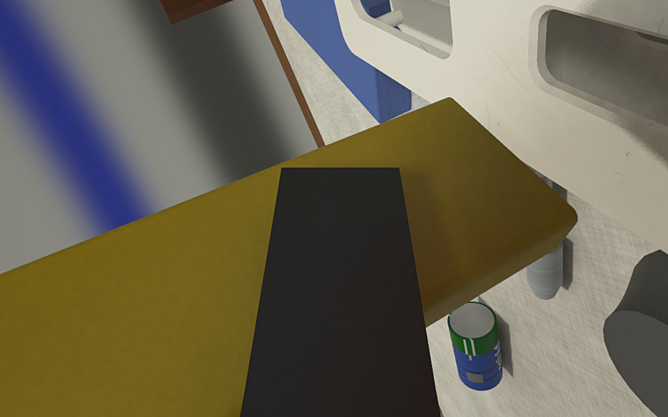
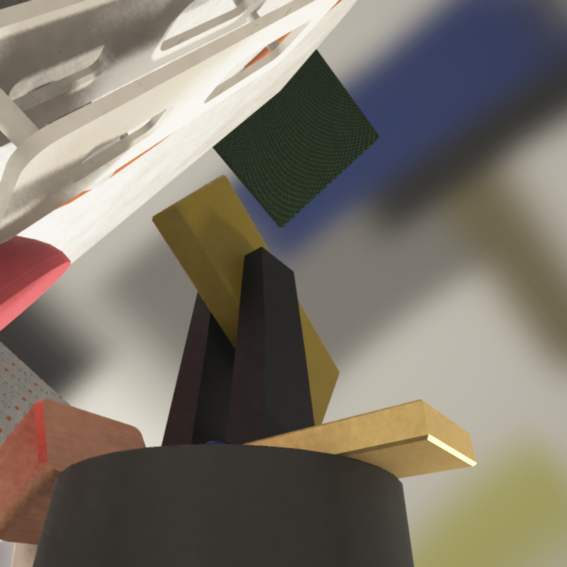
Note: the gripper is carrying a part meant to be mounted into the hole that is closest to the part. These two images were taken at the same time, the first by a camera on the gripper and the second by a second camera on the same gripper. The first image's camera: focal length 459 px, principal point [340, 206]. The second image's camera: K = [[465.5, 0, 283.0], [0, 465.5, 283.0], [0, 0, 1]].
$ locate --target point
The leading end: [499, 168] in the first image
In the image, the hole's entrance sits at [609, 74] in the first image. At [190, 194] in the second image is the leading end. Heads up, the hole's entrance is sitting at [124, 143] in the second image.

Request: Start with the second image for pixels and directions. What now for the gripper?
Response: Swing the part's rear end 10° right and 3° to the near side, pivoting on its leading end. Roll it 18° counterclockwise, as seen from its rear end. Move the part 4.0 mm left and 5.6 mm to the far side. Then push it straight in.
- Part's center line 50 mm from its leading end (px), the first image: [173, 328]
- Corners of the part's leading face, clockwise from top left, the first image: [451, 97], [579, 213], [553, 246], [439, 134]
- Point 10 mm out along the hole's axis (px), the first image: [555, 101]
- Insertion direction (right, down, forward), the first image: [0.88, -0.44, 0.18]
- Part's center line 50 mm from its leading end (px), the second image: [285, 351]
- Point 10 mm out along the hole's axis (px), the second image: [152, 174]
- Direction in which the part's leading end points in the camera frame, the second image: [-0.48, -0.83, -0.27]
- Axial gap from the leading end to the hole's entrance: 20.0 mm
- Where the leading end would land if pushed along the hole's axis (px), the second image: [133, 129]
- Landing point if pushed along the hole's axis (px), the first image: [603, 114]
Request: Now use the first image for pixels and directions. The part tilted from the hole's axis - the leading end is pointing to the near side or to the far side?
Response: Far side
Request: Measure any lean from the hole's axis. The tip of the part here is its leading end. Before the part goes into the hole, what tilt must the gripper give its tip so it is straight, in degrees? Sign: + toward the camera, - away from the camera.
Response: +10°
